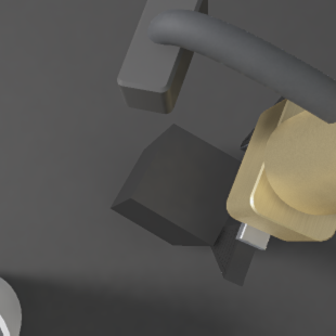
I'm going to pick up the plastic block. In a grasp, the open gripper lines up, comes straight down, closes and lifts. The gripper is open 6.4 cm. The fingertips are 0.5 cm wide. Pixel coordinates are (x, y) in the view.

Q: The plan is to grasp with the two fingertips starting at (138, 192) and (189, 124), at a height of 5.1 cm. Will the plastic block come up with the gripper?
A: No.
